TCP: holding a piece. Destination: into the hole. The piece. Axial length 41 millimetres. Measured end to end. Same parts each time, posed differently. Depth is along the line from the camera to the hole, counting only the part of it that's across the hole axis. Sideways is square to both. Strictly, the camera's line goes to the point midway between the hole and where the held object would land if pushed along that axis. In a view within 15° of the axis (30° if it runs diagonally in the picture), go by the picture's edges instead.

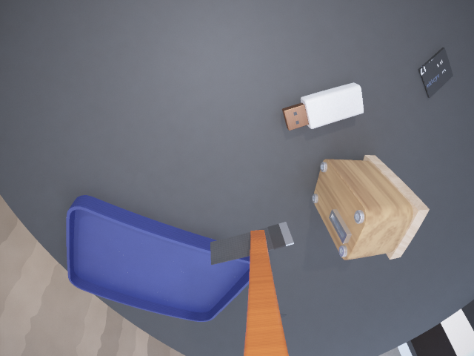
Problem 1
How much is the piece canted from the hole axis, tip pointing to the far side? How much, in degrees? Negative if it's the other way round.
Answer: -12.6
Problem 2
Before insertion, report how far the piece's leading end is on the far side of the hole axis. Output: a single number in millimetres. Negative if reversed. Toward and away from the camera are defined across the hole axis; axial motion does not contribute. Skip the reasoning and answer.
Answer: 0
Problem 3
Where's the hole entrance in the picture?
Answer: (337, 225)
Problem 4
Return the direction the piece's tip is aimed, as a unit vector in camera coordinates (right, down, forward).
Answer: [0.96, -0.27, -0.05]
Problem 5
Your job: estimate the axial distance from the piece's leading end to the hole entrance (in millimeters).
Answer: 28 mm

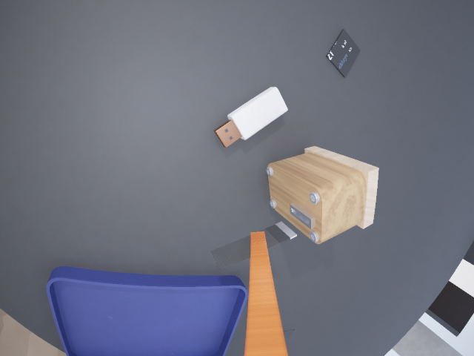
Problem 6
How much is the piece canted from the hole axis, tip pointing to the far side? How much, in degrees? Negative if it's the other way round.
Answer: -1.4
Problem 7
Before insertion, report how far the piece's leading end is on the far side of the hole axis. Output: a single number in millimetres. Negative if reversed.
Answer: -4
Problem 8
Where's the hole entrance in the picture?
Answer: (299, 216)
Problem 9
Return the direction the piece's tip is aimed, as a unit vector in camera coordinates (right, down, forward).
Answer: [0.91, -0.31, 0.28]
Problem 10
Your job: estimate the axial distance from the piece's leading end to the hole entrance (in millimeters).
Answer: 11 mm

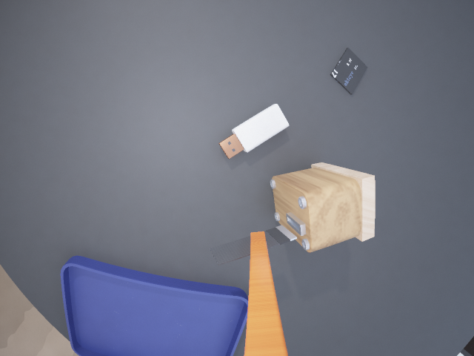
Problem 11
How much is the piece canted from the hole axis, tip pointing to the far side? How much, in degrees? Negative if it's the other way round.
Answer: 8.4
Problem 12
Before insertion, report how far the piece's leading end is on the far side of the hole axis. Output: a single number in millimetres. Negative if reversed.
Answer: -8
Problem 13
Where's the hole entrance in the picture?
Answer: (293, 224)
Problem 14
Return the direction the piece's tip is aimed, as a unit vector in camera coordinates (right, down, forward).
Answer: [0.93, -0.22, 0.30]
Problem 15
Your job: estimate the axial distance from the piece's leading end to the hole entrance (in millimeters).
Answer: 6 mm

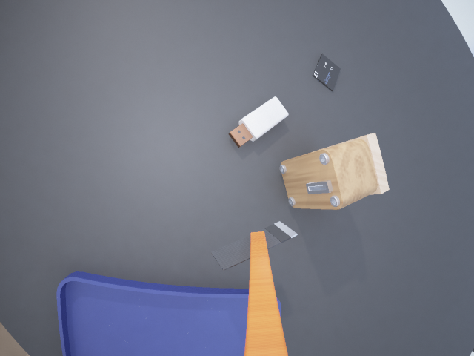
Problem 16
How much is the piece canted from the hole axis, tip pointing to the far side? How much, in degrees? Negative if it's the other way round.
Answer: 1.5
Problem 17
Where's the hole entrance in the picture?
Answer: (316, 188)
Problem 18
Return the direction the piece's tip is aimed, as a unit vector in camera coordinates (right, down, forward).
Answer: [0.88, -0.31, 0.36]
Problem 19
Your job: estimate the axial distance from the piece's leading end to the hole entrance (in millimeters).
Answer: 27 mm

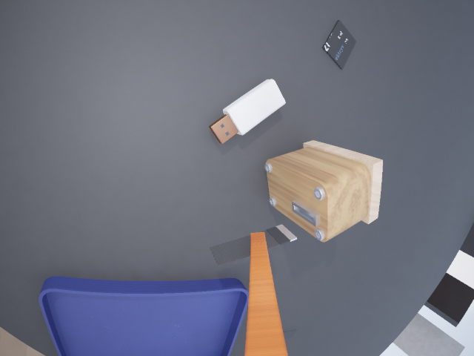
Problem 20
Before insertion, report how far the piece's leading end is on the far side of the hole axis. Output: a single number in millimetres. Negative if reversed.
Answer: 4
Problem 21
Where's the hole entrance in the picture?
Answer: (303, 213)
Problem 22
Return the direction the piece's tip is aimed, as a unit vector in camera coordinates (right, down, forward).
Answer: [0.93, -0.22, 0.30]
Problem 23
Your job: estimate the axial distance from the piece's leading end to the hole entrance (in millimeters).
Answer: 10 mm

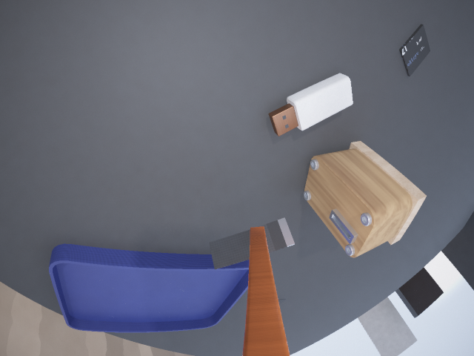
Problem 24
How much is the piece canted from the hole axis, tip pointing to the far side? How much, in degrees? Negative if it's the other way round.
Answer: -18.6
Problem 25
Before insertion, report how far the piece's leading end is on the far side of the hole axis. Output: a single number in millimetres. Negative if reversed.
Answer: 4
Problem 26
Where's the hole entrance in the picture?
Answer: (340, 226)
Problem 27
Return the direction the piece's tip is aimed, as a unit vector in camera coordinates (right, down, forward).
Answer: [0.95, -0.32, -0.04]
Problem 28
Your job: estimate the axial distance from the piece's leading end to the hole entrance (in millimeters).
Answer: 28 mm

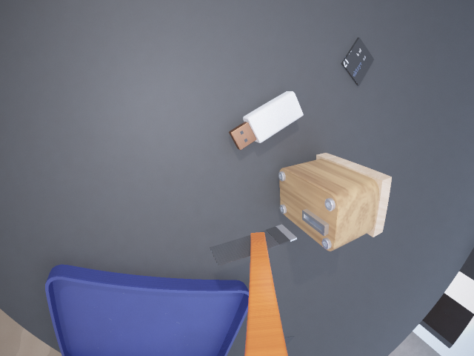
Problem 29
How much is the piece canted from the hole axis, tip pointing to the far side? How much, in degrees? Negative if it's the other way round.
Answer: 0.0
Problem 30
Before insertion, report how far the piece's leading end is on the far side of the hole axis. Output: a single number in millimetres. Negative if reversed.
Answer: 0
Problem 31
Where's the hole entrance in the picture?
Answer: (312, 222)
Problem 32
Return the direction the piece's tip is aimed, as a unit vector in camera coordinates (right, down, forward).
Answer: [0.93, -0.22, 0.30]
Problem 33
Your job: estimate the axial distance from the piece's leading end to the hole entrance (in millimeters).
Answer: 15 mm

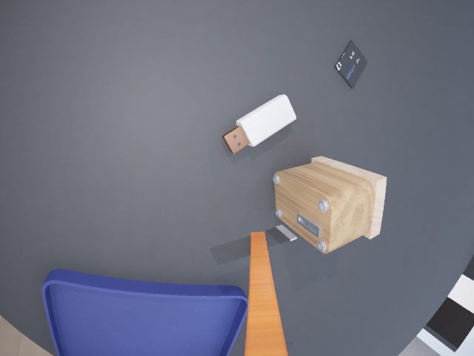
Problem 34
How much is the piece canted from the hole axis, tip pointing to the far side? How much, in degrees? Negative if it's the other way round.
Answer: 0.1
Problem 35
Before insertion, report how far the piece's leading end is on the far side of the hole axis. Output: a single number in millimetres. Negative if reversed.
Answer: 0
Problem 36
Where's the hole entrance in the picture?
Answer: (307, 225)
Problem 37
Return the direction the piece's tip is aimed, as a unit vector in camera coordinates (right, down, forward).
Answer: [0.93, -0.22, 0.30]
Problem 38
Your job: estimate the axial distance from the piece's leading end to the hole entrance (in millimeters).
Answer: 12 mm
